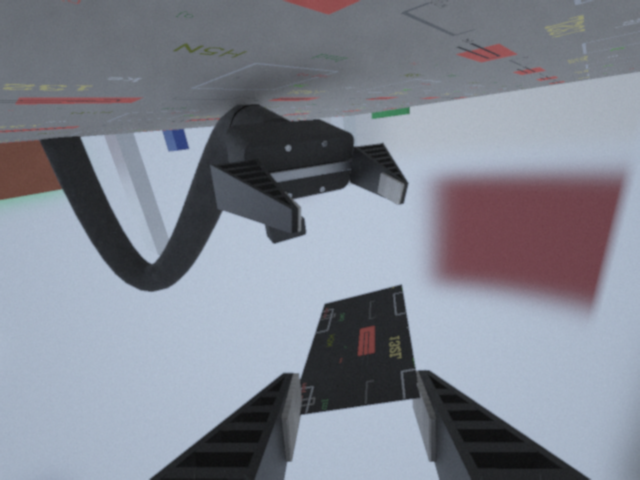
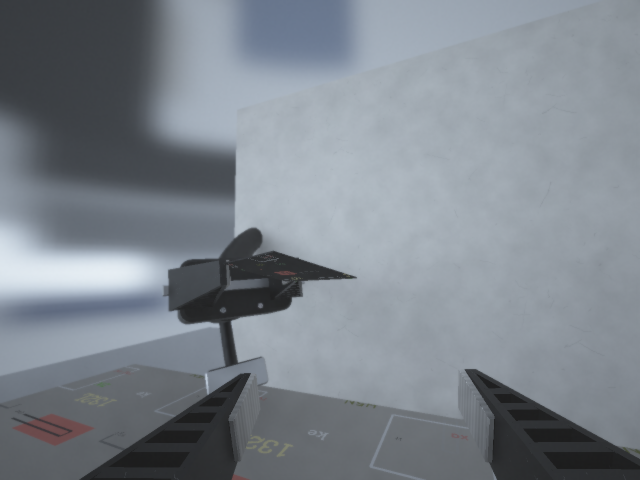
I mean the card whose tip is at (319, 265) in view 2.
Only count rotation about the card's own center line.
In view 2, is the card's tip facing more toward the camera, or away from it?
toward
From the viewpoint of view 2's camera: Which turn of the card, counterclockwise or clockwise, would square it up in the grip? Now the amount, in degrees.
17° counterclockwise
